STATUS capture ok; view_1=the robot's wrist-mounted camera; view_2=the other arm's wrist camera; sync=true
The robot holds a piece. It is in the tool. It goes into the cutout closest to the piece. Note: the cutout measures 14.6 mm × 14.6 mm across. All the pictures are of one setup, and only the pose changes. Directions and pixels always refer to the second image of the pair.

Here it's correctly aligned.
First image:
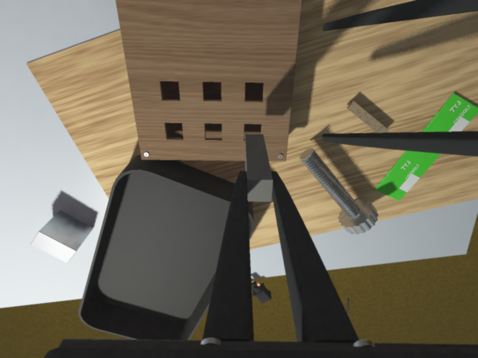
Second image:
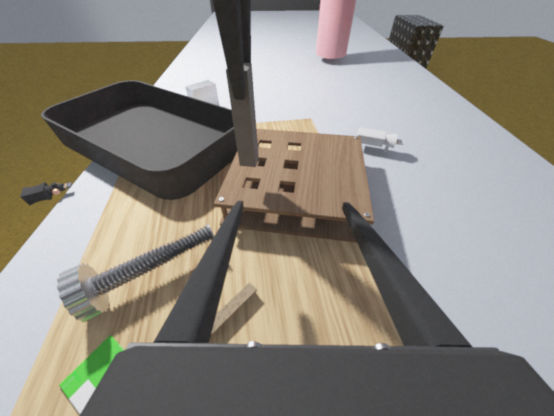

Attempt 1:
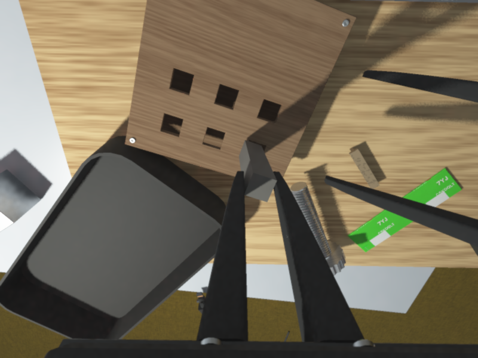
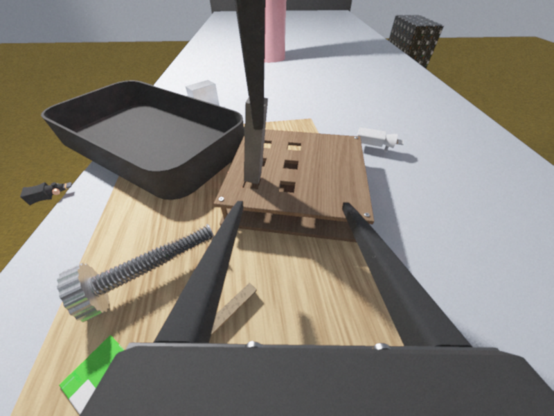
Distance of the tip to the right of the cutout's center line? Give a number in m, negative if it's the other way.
0.0013
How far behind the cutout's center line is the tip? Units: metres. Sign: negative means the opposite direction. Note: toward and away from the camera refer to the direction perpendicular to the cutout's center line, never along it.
0.0036
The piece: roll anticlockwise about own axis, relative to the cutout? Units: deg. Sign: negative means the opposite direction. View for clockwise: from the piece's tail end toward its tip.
-2
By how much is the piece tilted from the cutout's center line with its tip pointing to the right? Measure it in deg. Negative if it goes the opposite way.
-7
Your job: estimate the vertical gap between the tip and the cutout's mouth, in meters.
0.0030 m
